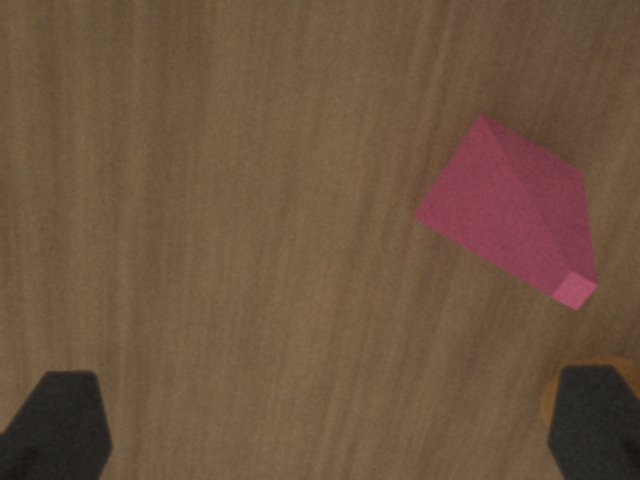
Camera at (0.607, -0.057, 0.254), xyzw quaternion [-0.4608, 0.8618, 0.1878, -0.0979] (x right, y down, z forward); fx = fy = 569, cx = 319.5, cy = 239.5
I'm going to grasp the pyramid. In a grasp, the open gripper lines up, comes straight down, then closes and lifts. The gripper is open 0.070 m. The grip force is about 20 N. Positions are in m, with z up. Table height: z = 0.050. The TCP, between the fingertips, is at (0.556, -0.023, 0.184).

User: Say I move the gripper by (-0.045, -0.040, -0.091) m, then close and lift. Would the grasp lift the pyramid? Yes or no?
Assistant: Yes

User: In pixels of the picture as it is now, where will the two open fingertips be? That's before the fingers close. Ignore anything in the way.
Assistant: (398, 250) and (622, 247)

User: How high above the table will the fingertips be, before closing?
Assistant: 0.044 m

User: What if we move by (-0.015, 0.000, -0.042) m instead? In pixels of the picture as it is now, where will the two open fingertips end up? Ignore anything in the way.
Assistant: (214, 330) and (513, 326)

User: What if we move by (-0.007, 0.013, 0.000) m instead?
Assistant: (77, 471) and (498, 467)
